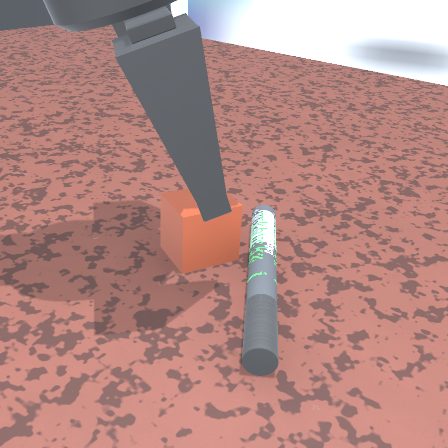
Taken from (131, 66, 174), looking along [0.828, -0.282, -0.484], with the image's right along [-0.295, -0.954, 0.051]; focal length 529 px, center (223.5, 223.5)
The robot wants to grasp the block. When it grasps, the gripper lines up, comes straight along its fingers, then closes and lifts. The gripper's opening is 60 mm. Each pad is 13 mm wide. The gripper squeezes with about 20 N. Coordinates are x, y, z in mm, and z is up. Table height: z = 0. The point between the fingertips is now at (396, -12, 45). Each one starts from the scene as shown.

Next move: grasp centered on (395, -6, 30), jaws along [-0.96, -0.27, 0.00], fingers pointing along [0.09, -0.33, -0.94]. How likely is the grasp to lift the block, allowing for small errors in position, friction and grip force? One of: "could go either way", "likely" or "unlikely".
likely

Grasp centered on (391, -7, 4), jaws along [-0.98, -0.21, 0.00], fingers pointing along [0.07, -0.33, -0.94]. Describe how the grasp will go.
It's held firmly, and lifts cleanly.

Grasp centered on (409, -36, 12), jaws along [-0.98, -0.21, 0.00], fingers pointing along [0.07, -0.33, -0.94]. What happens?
A finger hits the marker on the way in.

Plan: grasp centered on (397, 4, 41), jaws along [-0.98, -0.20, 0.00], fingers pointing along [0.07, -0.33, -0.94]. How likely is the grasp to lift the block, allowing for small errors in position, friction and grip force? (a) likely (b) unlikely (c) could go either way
b
